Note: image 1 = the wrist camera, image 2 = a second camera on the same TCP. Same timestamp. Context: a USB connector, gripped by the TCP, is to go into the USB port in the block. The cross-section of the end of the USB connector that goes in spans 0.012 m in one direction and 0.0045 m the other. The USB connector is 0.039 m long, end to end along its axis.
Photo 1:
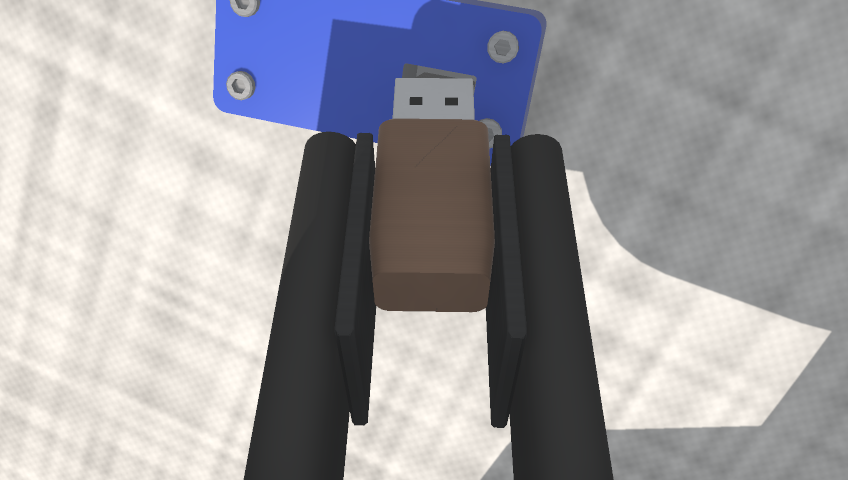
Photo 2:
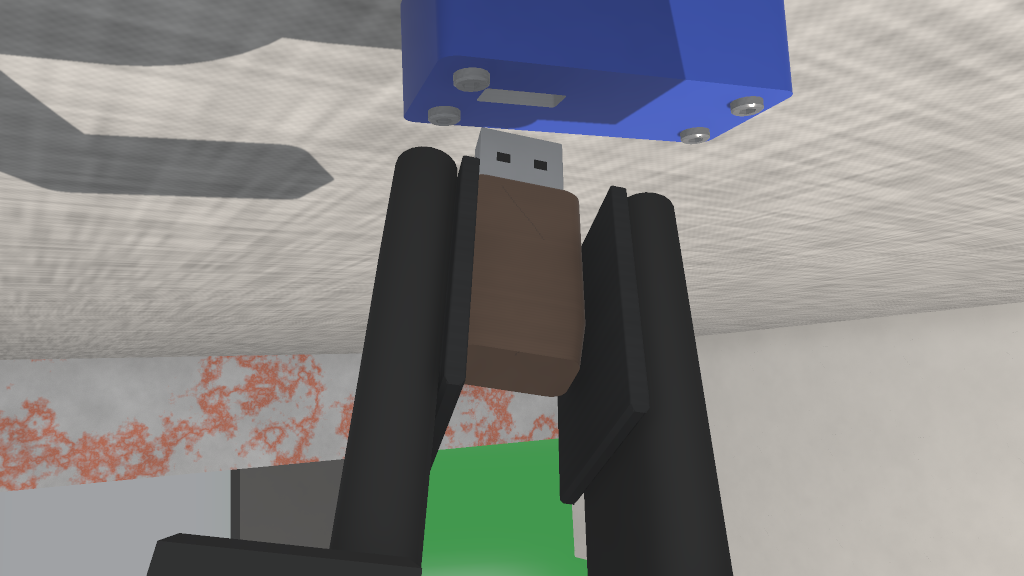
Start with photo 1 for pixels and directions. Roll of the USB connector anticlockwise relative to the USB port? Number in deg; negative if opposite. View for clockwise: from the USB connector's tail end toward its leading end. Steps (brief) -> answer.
Across its leading end, its midline runs from [395, 88] to [472, 89]
Matched to the USB port, that would run from [395, 85] to [471, 92]
So it's rolled about 5° anticlockwise
Answer: 5
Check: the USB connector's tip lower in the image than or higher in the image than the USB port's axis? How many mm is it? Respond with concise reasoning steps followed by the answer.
Leading end at [433, 88], USB port at [437, 84]
Gap along the axis ≈ 7.1 mm
Pushed straight in, it lands at [442, 82]
Its miss has a component of 1.9 px toward the top of the picture
Scale that way ≈ 6.11 px/mm
Offset = 1.9 / 6.11 = 0.3 mm
Answer: 0.3 mm higher
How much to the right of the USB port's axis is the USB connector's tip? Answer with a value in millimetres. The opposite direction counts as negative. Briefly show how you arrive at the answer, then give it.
Leading end at [433, 88], USB port at [437, 84]
Gap along the axis ≈ 7.1 mm
Pushed straight in, it lands at [442, 82]
Its miss has a component of 4.3 px to the right
Scale that way ≈ 5.91 px/mm
Offset = 4.3 / 5.91 = 0.7 mm
Answer: 0.7
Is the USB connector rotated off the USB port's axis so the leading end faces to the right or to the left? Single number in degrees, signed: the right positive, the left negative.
-9
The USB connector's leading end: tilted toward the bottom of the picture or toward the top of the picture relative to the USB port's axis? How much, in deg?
30 deg up
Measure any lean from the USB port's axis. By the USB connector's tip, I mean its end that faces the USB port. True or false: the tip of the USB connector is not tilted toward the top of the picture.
False
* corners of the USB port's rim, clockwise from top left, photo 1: [403, 62], [477, 76], [471, 106], [399, 92]
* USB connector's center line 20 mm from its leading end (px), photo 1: [432, 181]
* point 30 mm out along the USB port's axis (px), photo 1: [393, 116]
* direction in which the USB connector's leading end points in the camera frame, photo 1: [0.02, -0.78, 0.63]
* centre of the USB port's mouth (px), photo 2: [521, 98]
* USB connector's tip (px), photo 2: [518, 146]
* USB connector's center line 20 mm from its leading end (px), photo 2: [516, 248]
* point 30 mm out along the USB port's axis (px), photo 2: [531, 302]
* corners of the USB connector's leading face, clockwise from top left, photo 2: [481, 125], [562, 143], [553, 165], [474, 149]
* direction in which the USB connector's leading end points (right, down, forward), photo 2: [0.02, -0.78, 0.63]
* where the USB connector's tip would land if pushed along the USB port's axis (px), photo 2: [516, 98]
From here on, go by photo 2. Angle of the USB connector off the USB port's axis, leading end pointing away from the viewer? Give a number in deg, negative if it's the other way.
32
